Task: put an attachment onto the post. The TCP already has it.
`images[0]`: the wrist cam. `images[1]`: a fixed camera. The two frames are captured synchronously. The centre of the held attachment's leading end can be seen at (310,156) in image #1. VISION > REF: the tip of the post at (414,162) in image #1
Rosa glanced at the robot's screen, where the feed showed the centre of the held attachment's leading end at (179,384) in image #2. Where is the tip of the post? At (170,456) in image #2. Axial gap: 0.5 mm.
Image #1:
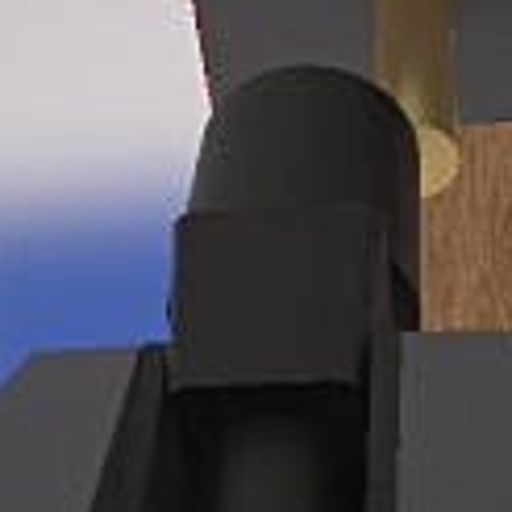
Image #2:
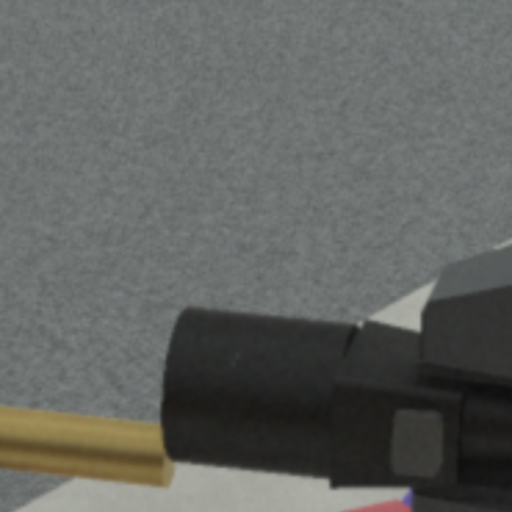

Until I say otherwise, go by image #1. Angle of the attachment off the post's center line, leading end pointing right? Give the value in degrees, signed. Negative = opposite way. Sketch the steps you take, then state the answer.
Leading end at (310,156)
30 mm back along its center line: (282,446)
If it were straight, that would be at (282,446)
The difference has a component of 0.0 px right
At about 16.31 px/mm, that's 0.0 / 16.31 = 0.0 mm
Its tail end leans asin(0.0 / 30) = 0° that way
Answer: 0
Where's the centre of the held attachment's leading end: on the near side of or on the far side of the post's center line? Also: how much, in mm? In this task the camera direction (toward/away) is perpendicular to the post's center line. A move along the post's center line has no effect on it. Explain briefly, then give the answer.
Image #1: leading end at (310,156), post at (414,162)
Image #2: leading end at (179,384), post at (170,456)
Let g be the gap along the axis, d the offset away from image #1's camera, and s the offset to the right in image #1
s ≈ -8.2 mm
In image #1 it looks -0.6 mm out along the axis: 0.58 g + 0.81 d + 0.06 s = -0.6
In image #2 it looks 0.1 mm out along the axis: 0.98 g - 0.2 d + 0.06 s = 0.1
Solving: g = 0.5 mm, d = -0.5 mm
Answer: 0.5 mm to the near side
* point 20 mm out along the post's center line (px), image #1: (415,337)
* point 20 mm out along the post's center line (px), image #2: (348,476)
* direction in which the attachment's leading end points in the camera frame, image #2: [-0.98, -0.12, 0.13]
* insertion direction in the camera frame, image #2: [-0.98, -0.12, 0.13]
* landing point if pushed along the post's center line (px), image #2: (174,383)
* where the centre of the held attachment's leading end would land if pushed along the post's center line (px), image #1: (310,152)
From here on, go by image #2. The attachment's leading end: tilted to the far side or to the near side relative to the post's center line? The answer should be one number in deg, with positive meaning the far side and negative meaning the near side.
0
